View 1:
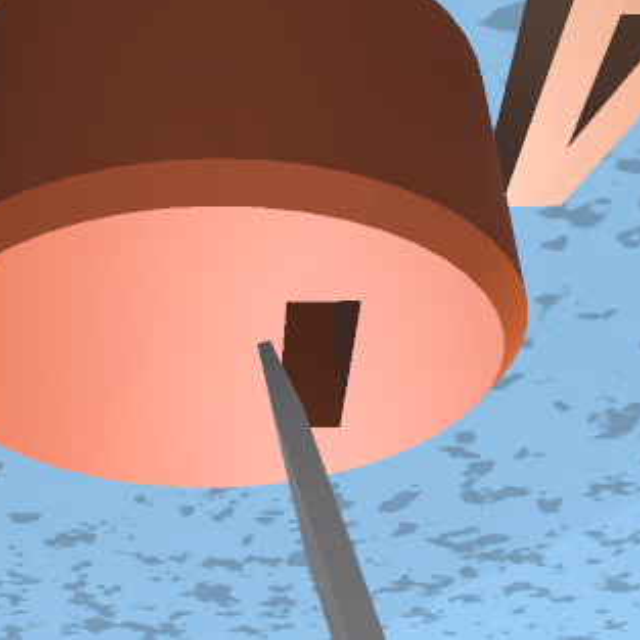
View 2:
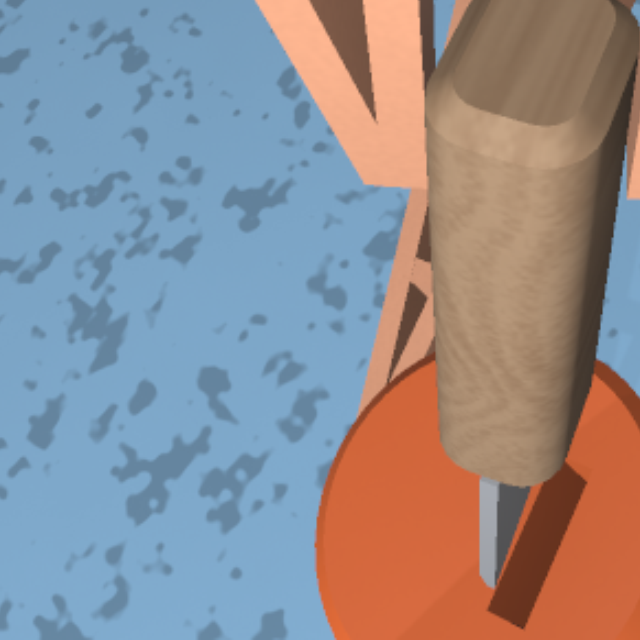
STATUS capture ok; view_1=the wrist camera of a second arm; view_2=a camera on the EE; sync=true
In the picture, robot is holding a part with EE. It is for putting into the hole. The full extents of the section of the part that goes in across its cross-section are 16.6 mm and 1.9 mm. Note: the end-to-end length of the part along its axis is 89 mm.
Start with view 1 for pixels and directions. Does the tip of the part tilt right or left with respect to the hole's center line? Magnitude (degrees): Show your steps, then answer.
Tip at (277, 404)
10 mm back along its center line: (313, 512)
If it were straight, that would be at (283, 538)
The difference has a component of 31.5 px right
At about 14.56 px/mm, that's 31.5 / 14.56 = 2.2 mm
Its back end leans asin(2.2 / 10) = 13° that way, so its tip points left
So: 13° left

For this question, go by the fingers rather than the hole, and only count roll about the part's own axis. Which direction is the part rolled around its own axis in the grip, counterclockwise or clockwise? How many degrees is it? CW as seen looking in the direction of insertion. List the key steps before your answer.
Across its tip, its midline runs from (271, 406) to (283, 403)
Square in the fingers, that would run from (271, 407) to (283, 401)
So it's rolled about 17° clockwise
So: 17° clockwise

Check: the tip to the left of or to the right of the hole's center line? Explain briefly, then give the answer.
Tip at (277, 404), hole at (315, 369)
Gap along the axis ≈ 2.3 mm
Pushed straight in, it lands at (276, 376)
Its miss has a component of 39.7 px left
Scale that way ≈ 13.21 px/mm
Offset = 39.7 / 13.21 = 3.0 mm
So: left

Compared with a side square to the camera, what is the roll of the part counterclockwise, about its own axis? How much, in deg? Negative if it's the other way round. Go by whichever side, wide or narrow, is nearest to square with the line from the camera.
-4

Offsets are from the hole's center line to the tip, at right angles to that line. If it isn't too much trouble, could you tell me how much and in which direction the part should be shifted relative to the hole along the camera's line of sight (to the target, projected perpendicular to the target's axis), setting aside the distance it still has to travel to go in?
0.8 mm toward the camera

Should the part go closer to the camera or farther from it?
Closer

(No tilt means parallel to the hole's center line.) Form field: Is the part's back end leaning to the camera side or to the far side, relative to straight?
The back end leans 16° to the camera side.

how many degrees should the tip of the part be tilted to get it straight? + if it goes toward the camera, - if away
+16°

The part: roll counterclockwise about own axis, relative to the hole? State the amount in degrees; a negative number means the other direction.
8

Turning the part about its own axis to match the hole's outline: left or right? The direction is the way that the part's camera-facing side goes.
right

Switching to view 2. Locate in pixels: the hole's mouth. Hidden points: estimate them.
(540, 538)

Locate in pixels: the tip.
(510, 533)

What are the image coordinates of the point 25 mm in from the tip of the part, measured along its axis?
(515, 443)

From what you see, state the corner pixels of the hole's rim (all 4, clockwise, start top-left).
(556, 453), (592, 469), (524, 629), (486, 610)

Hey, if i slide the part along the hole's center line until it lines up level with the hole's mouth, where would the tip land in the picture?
(516, 537)

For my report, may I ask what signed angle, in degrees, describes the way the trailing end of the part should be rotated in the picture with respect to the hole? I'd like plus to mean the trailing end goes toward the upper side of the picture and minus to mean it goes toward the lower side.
-10°

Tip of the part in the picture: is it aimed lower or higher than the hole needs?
lower

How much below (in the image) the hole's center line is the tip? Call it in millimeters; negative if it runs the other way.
-0.3
